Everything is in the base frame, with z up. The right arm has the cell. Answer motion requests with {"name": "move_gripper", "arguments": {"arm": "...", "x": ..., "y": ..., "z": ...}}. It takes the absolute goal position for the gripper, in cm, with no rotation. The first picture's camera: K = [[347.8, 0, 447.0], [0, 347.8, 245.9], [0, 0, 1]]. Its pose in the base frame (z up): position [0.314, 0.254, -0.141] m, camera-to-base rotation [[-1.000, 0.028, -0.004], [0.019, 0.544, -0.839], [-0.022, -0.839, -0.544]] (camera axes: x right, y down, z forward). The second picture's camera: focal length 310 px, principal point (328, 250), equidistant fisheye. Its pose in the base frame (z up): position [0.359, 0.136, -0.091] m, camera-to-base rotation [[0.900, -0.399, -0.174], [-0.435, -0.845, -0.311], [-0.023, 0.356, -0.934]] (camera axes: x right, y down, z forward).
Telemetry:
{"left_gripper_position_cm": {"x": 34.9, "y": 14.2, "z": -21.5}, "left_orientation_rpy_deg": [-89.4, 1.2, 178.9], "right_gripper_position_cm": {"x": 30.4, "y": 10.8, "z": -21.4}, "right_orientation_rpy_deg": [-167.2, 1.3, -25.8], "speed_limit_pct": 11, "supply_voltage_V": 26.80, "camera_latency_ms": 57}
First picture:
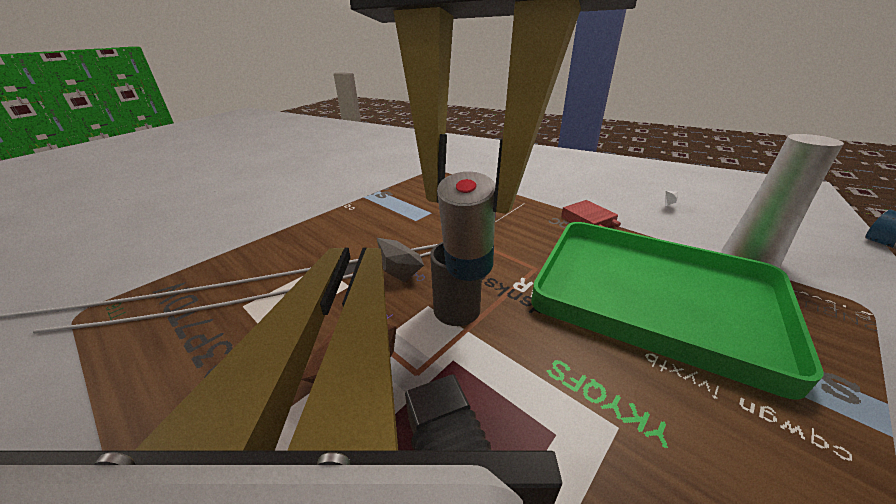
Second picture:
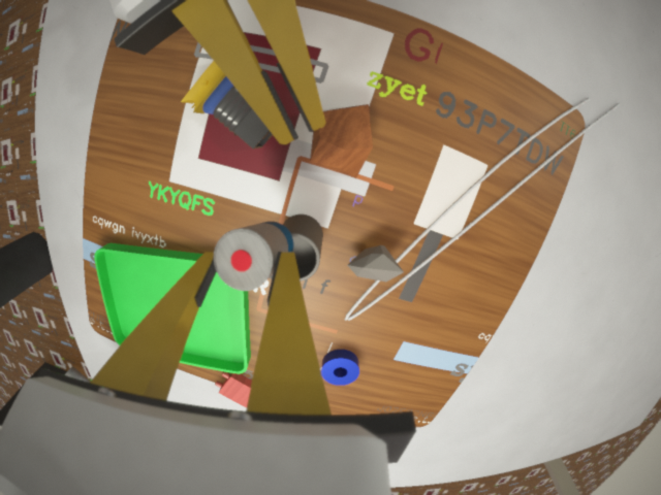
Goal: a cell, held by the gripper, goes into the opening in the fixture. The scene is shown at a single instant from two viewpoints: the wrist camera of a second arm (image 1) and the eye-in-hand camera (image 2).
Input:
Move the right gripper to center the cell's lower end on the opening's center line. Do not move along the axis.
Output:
{"name": "move_gripper", "arguments": {"arm": "right", "x": 31.1, "y": 9.4, "z": -21.4}}
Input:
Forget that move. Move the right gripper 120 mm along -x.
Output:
{"name": "move_gripper", "arguments": {"arm": "right", "x": 18.4, "y": 10.8, "z": -21.4}}
